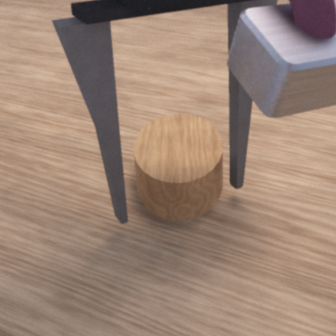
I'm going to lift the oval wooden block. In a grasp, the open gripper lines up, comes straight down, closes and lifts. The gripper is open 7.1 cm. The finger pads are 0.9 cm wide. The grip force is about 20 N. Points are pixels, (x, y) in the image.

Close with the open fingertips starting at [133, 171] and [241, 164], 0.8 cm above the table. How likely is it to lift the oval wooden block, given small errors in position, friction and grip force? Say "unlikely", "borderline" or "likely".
borderline
